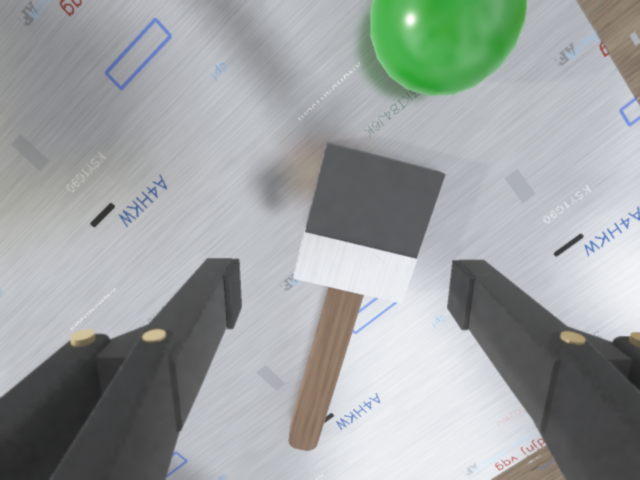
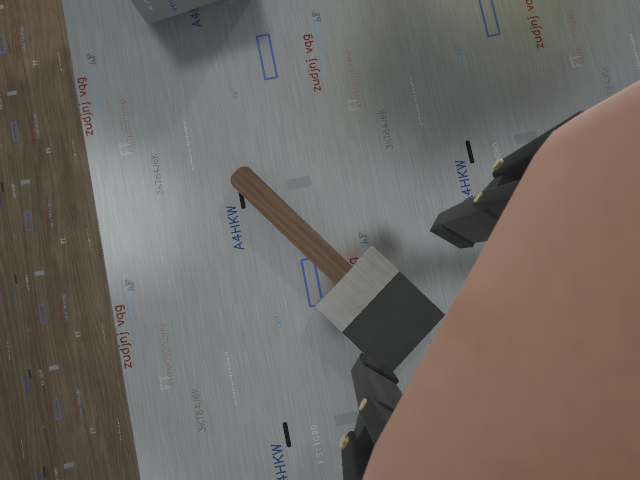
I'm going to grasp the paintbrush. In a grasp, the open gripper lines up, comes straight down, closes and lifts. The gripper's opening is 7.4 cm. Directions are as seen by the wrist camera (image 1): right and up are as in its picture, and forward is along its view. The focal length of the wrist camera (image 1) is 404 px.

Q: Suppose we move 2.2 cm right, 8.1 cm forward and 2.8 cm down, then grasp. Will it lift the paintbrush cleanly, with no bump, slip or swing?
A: Yes.

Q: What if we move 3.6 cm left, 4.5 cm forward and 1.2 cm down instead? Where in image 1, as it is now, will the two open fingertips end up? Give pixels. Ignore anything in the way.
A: [183, 298] and [342, 298]
